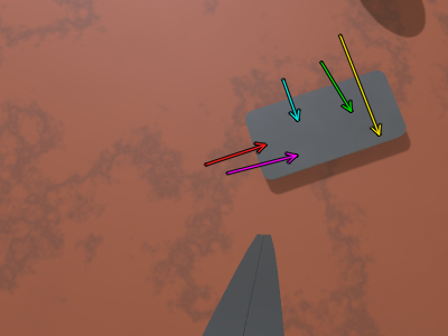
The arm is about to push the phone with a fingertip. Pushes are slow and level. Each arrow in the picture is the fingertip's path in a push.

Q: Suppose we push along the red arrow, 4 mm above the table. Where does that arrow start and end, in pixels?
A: From (205, 164) to (265, 144)

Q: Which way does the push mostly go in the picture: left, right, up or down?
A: right

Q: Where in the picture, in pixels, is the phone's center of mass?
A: (324, 124)

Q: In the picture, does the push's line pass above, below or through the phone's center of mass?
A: Through it

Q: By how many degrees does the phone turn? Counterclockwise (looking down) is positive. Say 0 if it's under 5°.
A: 0
